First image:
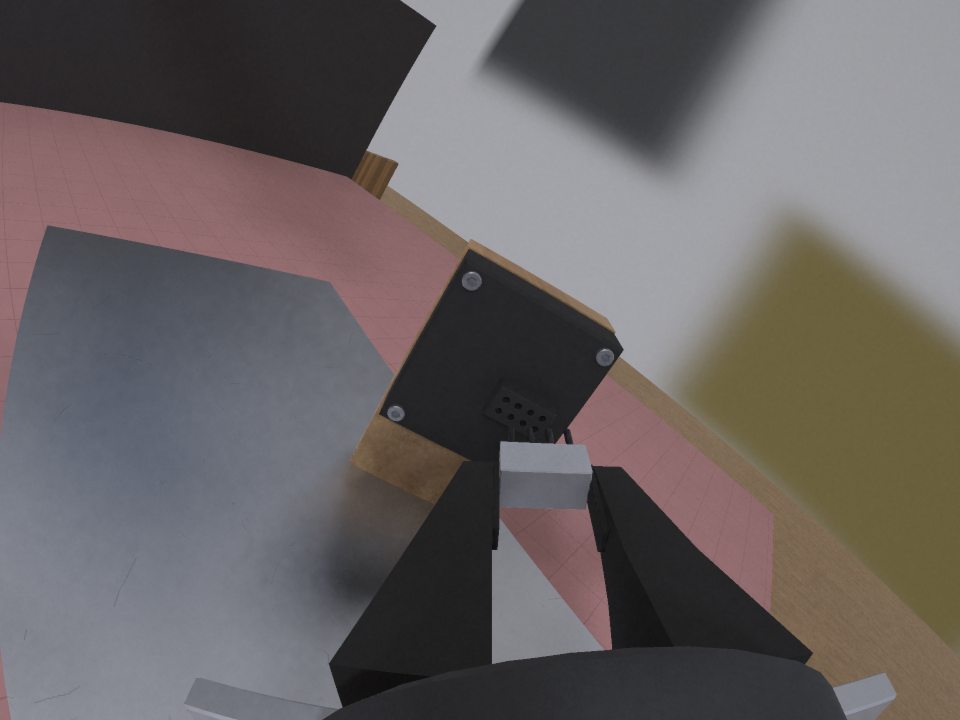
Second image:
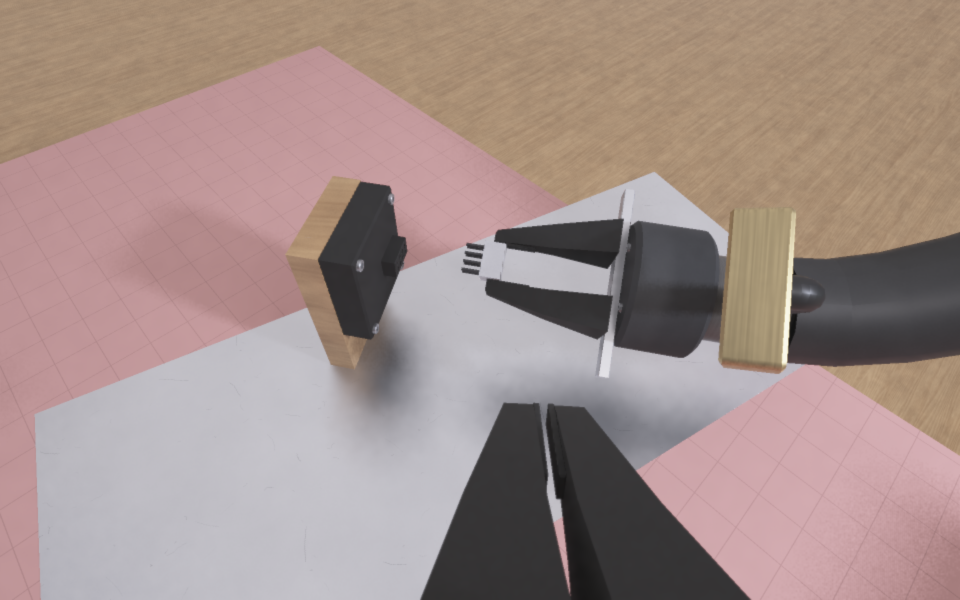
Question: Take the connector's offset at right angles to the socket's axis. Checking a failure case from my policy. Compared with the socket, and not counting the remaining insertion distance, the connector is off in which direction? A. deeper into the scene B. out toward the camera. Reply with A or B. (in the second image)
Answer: B
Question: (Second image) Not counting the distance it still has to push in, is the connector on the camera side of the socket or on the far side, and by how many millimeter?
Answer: On the camera side, 15.0 mm.
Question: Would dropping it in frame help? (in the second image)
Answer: Yes
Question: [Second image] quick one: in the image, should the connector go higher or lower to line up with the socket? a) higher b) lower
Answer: b
